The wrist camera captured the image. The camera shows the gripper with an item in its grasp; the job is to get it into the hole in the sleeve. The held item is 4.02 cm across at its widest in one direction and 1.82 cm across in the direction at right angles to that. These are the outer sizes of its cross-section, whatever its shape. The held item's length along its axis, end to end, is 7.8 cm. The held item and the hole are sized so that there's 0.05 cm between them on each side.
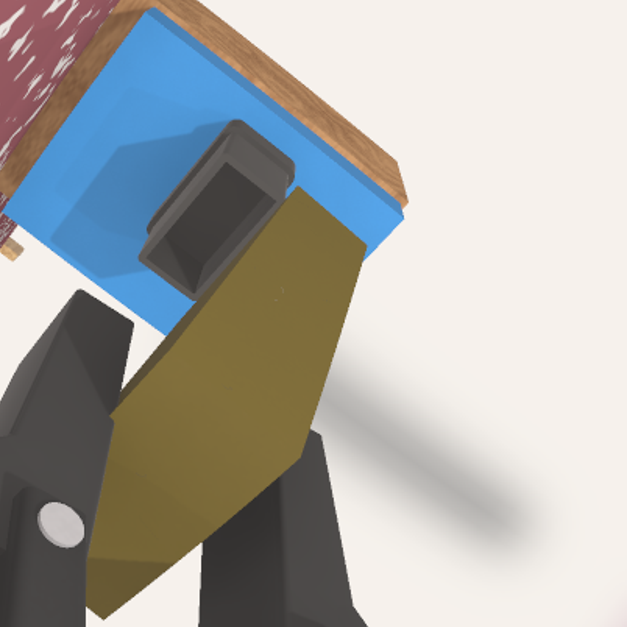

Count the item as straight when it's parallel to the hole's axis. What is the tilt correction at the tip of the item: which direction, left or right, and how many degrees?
Left, 9°
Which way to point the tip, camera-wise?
Toward the camera.
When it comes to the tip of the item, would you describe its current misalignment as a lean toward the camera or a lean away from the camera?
Away
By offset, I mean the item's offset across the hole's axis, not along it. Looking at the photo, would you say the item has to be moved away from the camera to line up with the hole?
Yes
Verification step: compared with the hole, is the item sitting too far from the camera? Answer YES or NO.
NO
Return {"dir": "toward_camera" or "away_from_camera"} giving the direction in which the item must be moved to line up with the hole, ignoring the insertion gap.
{"dir": "away_from_camera"}
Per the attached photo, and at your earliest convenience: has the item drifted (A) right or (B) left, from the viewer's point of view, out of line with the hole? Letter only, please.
A
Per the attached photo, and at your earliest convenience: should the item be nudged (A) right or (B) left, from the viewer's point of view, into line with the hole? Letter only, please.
B
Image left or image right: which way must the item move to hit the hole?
Image left
